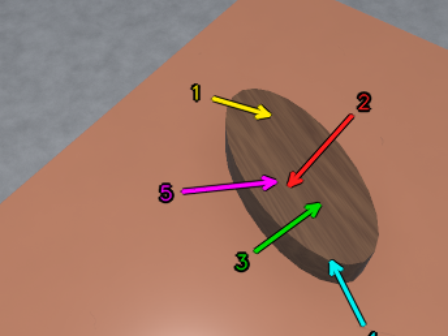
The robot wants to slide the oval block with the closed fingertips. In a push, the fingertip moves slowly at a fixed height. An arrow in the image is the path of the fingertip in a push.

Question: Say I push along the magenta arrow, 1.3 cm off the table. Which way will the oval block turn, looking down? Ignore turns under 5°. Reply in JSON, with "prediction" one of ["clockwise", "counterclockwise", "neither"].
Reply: {"prediction": "neither"}
